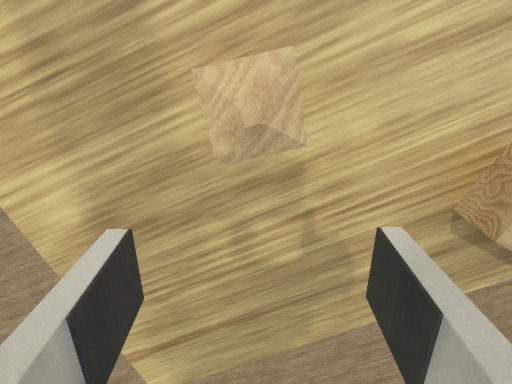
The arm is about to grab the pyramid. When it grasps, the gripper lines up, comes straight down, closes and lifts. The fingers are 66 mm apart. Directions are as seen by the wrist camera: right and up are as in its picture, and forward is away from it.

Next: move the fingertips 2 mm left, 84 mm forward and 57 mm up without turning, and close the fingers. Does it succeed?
No
